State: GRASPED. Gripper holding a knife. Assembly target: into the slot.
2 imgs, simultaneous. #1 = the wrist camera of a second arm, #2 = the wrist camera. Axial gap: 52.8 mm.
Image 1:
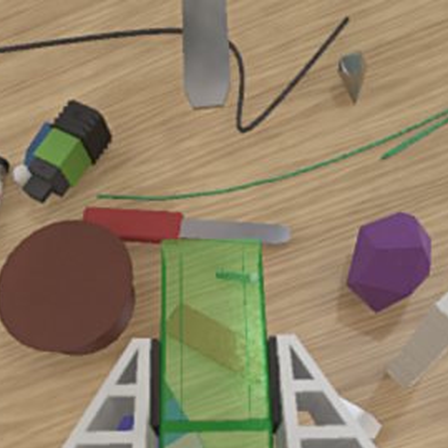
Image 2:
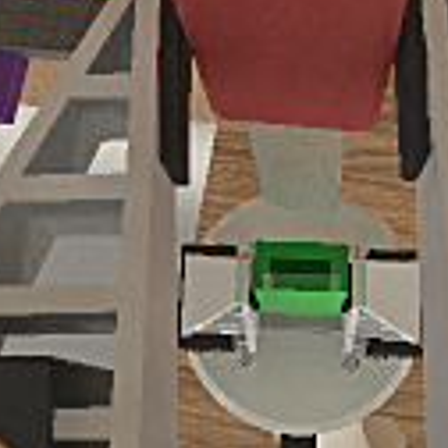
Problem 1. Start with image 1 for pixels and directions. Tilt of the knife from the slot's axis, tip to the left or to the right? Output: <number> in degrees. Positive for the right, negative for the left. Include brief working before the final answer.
Tip at (208,107)
30 mm back along its center line: (205,33)
If it were straight, that would be at (206,33)
The difference has a component of 1.2 px to the left
At about 3.2 px/mm, that's 1.2 / 3.2 = 0.4 mm
Its tail end leans asin(0.4 / 30) = 1° that way, so its tip points to the right
Answer: 1
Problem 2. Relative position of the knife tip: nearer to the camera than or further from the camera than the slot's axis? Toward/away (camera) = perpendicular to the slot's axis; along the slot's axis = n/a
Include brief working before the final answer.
Tip at (208,107), slot at (211,254)
Gap along the axis ≈ 52.8 mm
Pushed straight in, it lands at (212,264)
Its miss has a component of 9.9 px further from the camera
Scale that way ≈ 2.28 px/mm
Offset = 9.9 / 2.28 = 4.3 mm
Answer: Further
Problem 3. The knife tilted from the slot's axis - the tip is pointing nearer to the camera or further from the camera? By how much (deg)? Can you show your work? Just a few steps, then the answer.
Tip at (208,107)
30 mm back along its center line: (205,33)
If it were straight, that would be at (206,33)
The difference has a component of 0.0 px nearer to the camera
At about 3.35 px/mm, that's 0.0 / 3.35 = 0.0 mm
Its tail end leans asin(0.0 / 30) = 0° that way
Answer: 0°
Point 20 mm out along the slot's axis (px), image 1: (209,188)
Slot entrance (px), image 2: (300,266)
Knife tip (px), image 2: (302,207)
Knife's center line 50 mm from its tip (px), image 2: (298,143)
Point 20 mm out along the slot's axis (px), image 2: (300,254)
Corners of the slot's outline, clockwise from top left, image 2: (270,258), (331,259), (331,274), (269,272)
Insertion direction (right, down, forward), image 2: [0.02, 0.31, 0.95]
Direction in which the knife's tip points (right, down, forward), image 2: [0.03, 0.31, 0.95]
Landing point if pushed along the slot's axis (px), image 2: (302,248)
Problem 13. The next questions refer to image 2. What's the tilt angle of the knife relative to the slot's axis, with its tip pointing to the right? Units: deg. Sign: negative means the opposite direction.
1
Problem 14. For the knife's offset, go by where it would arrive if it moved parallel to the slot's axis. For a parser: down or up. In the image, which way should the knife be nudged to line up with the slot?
down
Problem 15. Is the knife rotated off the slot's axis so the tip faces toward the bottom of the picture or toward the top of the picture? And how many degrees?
0°
